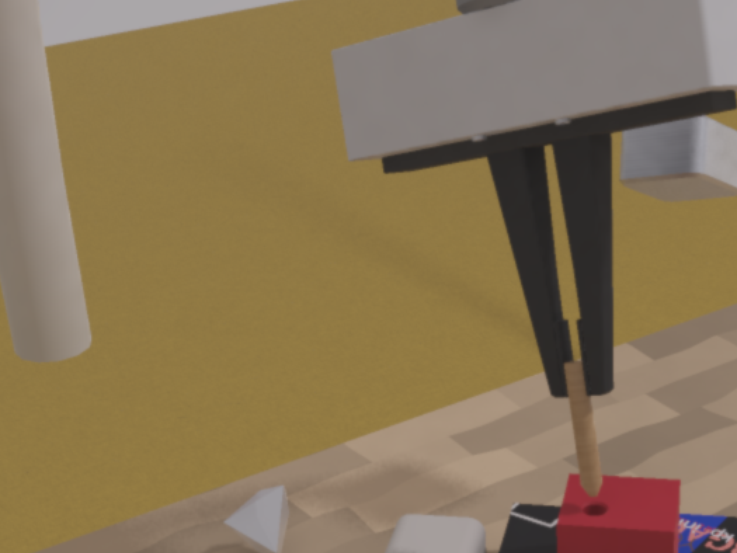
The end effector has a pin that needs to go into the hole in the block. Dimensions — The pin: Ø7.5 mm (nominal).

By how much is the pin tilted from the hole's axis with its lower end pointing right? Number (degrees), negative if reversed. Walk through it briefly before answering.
Lower end at (593, 496)
30 mm back along its center line: (581, 410)
If it were straight, that would be at (593, 419)
The difference has a component of 12.1 px left
At about 2.97 px/mm, that's 12.1 / 2.97 = 4.1 mm
Its tail end leans asin(4.1 / 30) = 8° that way, so its lower end points right
Final answer: 8
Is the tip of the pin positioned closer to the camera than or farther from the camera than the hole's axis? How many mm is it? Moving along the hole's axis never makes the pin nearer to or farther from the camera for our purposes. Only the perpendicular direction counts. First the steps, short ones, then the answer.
Lower end at (593, 496), hole at (594, 508)
Gap along the axis ≈ 5.5 mm
Pushed straight in, it lands at (593, 509)
Its miss has a component of 1.1 px closer to the camera
Scale that way ≈ 1.52 px/mm
Offset = 1.1 / 1.52 = 0.7 mm
Final answer: closer, 0.7 mm
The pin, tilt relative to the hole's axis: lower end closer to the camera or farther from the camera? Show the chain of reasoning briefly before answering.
If it were straight, the pin would be seen about 59° from end-on
It's seen about 79° from end-on
Its tail end leans 79 - 59 = 20° farther from the camera, so its lower end points closer to the camera
Final answer: closer
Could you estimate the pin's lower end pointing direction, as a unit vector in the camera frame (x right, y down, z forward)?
[0.15, 0.98, 0.15]
